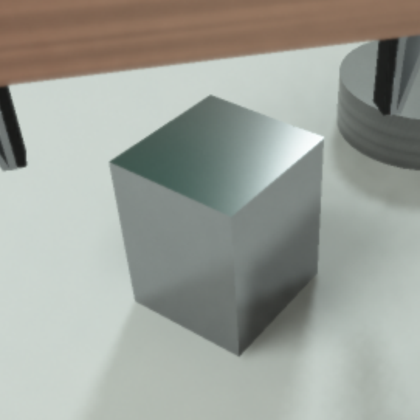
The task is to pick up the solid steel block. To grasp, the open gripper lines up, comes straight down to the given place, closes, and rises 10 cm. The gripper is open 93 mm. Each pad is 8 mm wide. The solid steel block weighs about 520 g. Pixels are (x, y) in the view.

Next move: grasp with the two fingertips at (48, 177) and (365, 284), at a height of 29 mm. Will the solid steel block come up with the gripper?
Yes
